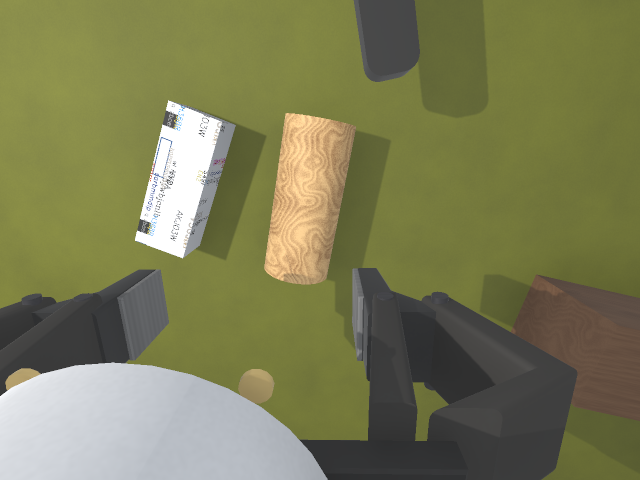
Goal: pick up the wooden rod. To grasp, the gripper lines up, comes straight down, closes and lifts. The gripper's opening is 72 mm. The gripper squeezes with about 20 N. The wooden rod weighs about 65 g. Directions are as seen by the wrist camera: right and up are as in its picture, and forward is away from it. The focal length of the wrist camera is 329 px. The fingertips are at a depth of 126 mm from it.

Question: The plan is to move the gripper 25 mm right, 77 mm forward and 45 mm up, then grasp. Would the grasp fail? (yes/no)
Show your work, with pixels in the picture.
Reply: Open fingertips: (264, 202) and (381, 200)
Their height above the table: 10 mm
Way in: clear.
The fingers overlap it by 29 mm from their tips.
Width at the pads: 41 mm
Once gripped, the pads press on it head-on.
Weight: about 65 g
Center of mass: (307, 200), 2 mm horizontally from the middle of where it's gripped
The pads can hold that.
Answer: no

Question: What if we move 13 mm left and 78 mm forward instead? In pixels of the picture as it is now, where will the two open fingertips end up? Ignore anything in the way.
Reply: (203, 275) and (318, 274)

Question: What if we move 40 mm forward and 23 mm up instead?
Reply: (202, 238) and (344, 236)

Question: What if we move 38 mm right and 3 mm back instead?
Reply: (263, 297) and (456, 297)

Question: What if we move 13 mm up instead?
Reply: (165, 263) and (352, 262)

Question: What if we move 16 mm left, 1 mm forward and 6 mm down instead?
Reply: (124, 312) and (309, 311)

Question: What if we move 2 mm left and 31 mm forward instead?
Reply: (192, 285) and (342, 284)
